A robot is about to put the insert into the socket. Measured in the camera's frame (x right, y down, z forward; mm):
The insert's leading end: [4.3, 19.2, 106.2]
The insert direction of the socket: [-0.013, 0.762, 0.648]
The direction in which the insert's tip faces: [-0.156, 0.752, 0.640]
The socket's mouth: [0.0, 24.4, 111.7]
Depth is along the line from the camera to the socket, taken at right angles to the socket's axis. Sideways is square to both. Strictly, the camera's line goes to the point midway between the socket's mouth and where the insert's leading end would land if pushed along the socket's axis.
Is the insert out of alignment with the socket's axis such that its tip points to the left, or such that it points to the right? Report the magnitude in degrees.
left, 8°
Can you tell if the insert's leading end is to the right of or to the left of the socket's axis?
right
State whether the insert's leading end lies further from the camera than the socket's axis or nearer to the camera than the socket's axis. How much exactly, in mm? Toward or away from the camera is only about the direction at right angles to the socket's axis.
nearer, 1 mm
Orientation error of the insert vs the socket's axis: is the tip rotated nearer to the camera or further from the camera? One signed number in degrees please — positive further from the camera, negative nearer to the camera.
0
